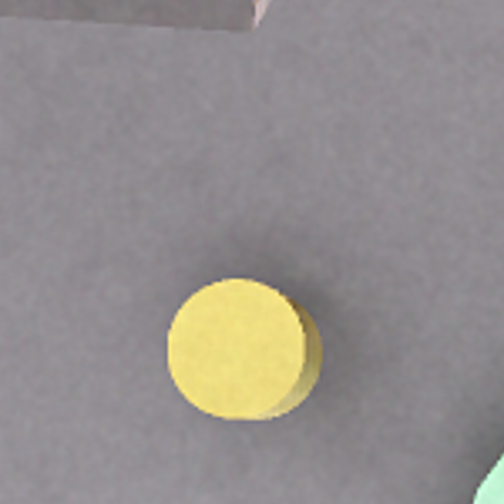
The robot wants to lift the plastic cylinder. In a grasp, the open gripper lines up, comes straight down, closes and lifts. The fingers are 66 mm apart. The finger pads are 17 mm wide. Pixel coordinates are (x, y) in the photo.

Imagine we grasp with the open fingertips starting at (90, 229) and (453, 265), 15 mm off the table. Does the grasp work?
No.
